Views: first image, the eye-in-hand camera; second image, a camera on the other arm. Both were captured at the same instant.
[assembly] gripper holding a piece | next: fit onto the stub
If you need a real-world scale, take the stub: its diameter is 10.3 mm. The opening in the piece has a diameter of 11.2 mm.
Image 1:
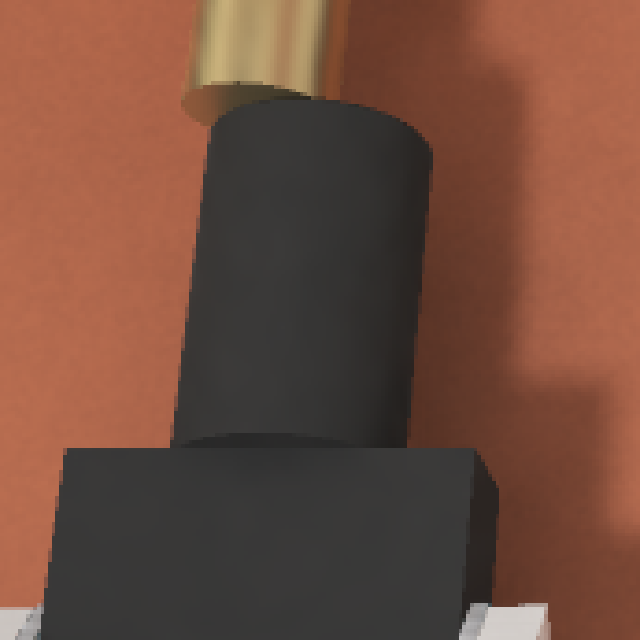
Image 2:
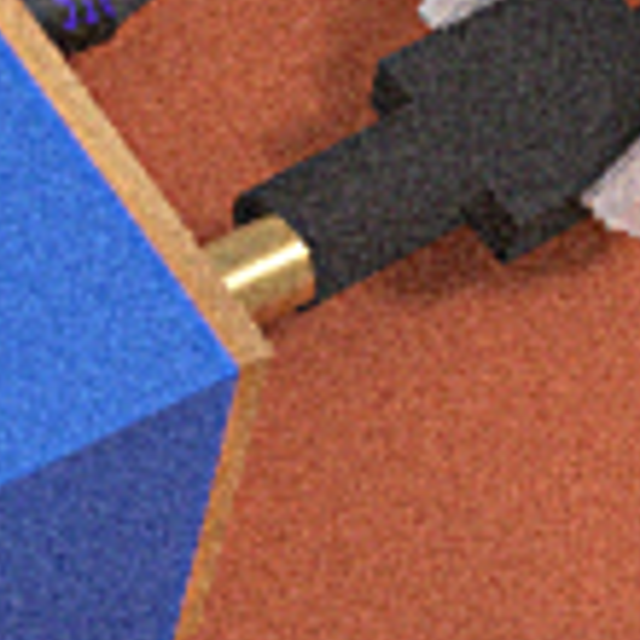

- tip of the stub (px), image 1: (259, 112)
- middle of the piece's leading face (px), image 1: (322, 143)
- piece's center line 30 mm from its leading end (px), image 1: (278, 554)
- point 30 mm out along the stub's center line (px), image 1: (205, 535)
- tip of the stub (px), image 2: (287, 258)
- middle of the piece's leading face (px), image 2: (269, 253)
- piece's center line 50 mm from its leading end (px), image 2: (604, 73)
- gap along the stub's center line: 0.5 mm
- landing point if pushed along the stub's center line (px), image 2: (265, 255)
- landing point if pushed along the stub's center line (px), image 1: (323, 136)

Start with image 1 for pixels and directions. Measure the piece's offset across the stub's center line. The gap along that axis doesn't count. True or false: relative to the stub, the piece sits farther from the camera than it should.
True

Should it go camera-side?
Yes.

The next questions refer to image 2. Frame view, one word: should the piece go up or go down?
down

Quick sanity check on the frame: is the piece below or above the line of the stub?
Above
